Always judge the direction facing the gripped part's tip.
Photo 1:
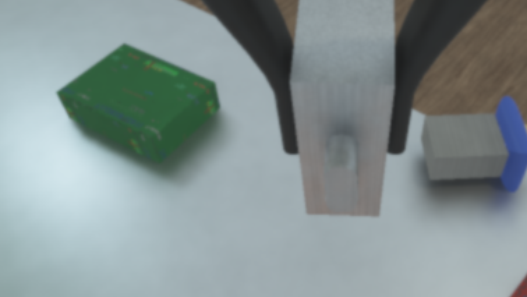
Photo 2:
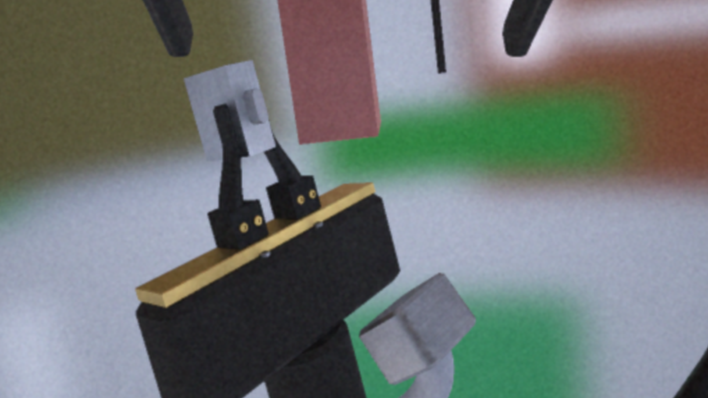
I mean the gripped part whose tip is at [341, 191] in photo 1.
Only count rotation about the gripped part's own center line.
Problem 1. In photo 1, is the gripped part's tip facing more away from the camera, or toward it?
toward
